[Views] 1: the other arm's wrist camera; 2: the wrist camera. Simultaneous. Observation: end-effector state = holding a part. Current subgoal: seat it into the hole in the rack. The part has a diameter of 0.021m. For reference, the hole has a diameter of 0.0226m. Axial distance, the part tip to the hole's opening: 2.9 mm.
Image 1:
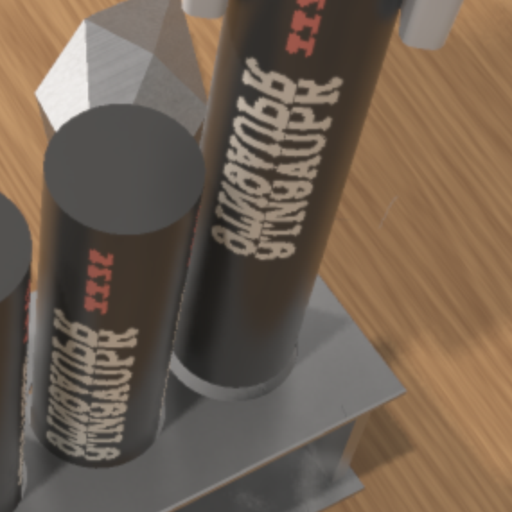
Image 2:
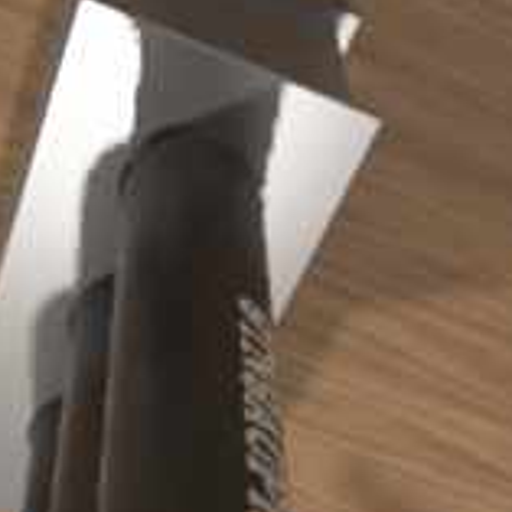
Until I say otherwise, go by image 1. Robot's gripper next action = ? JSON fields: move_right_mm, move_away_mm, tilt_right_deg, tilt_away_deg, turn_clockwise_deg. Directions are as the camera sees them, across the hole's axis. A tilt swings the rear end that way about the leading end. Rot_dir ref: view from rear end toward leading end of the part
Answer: {"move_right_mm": 0.0, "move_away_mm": -0.1, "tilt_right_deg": 0, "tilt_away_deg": 0, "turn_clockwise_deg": 0}
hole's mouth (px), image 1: x=229, y=341
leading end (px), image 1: x=231, y=332
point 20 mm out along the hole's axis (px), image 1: x=245, y=277
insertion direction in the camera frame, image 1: [0.00, 0.51, 0.86]
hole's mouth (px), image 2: x=193, y=194
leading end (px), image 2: x=192, y=203
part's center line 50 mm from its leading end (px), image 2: x=193, y=412
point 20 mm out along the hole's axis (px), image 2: x=193, y=266
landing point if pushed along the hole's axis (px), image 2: x=192, y=194
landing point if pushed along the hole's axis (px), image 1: x=229, y=341
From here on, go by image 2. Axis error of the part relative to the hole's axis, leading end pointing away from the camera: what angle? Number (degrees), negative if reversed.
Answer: -0.1
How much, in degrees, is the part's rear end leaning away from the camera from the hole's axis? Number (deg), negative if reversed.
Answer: 0.1
